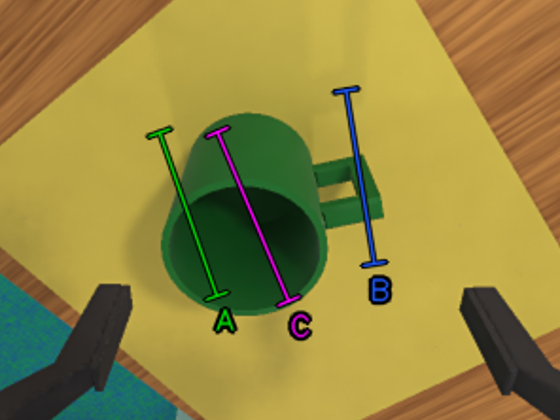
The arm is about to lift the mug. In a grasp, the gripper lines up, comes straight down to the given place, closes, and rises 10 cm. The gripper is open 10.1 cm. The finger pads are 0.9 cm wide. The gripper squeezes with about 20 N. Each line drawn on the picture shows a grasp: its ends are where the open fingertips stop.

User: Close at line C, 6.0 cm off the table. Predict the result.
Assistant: It's held firmly, and lifts cleanly.
